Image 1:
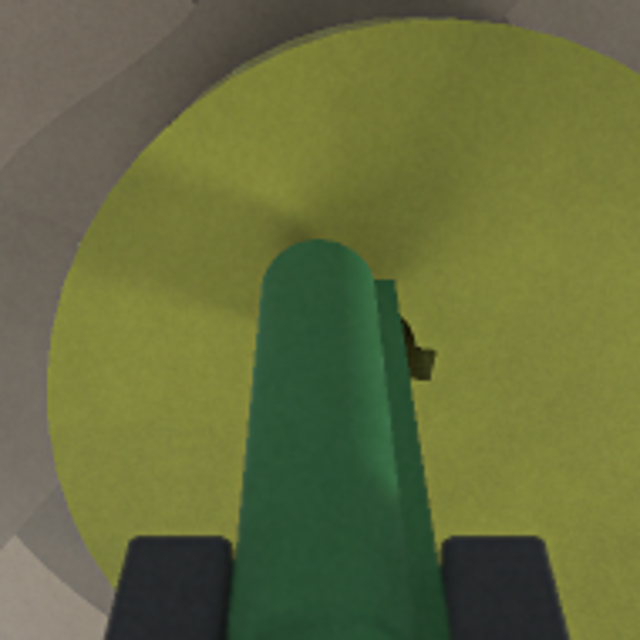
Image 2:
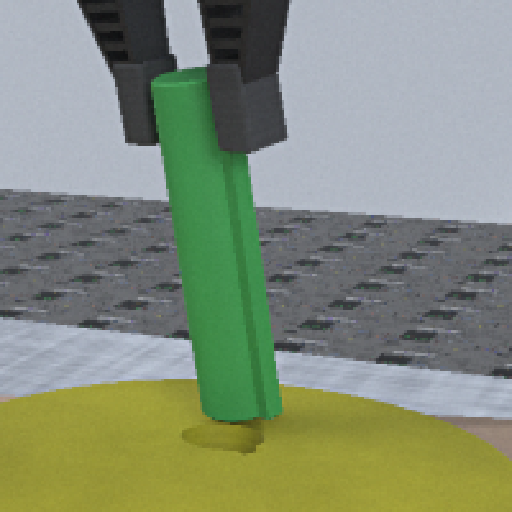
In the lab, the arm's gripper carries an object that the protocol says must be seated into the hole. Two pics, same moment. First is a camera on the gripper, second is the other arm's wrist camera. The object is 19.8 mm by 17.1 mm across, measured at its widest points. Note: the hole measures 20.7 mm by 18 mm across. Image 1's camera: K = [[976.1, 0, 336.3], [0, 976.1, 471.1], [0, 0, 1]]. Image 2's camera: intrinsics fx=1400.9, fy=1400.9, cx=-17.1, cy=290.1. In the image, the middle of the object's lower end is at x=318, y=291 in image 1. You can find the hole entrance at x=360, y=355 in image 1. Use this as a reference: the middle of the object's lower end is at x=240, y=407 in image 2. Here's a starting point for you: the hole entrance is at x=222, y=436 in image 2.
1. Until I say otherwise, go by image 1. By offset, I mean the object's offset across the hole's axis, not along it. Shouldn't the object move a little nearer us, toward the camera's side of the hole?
No
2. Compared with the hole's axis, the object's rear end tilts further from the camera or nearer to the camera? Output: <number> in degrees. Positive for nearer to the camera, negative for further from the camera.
-11
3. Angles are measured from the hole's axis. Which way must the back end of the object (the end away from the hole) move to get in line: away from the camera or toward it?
Toward it
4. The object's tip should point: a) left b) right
a
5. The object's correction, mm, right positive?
4.8 mm
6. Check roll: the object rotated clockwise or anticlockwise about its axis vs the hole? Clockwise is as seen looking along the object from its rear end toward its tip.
anticlockwise
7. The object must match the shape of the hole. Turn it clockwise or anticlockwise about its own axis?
clockwise
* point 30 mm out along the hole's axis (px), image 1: x=375, y=430
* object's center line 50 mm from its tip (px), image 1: x=320, y=498
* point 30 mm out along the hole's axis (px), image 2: x=225, y=301
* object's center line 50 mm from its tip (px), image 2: x=208, y=193
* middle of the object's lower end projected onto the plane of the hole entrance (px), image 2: x=239, y=419
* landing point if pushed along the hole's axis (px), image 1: x=318, y=286
